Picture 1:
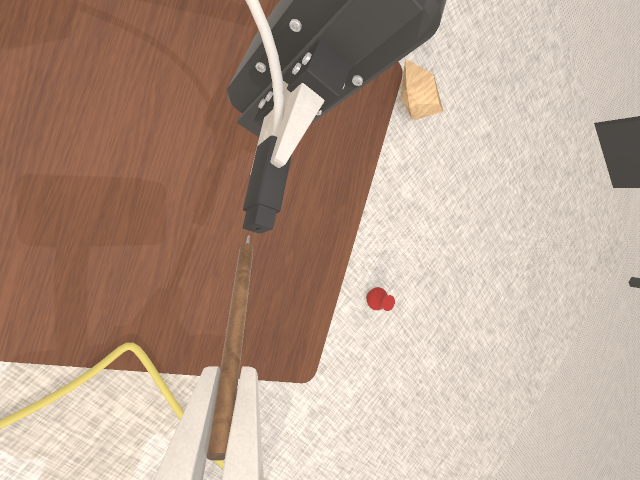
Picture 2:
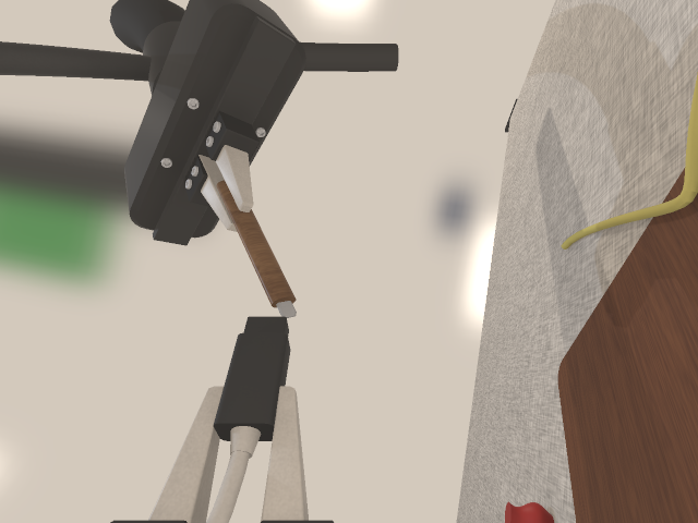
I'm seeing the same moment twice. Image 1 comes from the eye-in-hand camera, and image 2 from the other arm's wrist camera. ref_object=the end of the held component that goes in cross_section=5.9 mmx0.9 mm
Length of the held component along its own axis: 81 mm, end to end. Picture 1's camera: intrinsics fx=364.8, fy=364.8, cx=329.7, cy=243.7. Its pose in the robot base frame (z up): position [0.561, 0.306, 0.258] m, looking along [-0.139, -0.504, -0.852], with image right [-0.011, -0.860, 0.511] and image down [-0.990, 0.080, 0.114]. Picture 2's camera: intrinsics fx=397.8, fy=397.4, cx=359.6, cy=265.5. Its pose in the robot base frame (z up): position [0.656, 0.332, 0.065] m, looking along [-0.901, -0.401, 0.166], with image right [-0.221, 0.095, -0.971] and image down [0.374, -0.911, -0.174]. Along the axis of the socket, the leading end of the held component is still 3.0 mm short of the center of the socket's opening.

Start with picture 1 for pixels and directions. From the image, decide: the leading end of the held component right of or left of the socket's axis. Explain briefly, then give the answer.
Tip at (247,237), socket at (257,228)
Gap along the axis ≈ 3.0 mm
Pushed straight in, it lands at (249,231)
Its miss has a component of 7.2 px left
Scale that way ≈ 2.46 px/mm
Offset = 7.2 / 2.46 = 2.9 mm
Answer: Left
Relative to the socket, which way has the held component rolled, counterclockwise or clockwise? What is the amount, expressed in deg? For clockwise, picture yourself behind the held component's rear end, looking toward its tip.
Counterclockwise, 17 deg
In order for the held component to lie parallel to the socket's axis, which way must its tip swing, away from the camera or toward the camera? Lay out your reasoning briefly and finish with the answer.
If it were straight, the held component would be seen about 77° from end-on
It's seen about 49° from end-on
Its rear end leans 77 - 49 = 28° toward the camera, so its tip points away from the camera
Answer: Toward
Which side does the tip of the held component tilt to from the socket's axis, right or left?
Left
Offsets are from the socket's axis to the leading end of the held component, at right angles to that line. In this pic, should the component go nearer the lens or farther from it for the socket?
Nearer
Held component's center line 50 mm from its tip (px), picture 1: (232,350)
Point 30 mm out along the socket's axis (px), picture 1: (241,302)
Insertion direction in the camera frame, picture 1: [0.16, -0.96, 0.25]
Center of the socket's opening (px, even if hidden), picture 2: (268,324)
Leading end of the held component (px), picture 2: (290,316)
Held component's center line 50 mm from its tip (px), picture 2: (247,227)
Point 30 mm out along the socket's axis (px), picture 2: (281,264)
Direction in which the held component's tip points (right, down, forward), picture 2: [0.46, 0.68, -0.57]
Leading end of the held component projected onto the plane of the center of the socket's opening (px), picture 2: (289,323)
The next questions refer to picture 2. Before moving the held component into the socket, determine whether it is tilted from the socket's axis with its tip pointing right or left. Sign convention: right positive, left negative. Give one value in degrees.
28
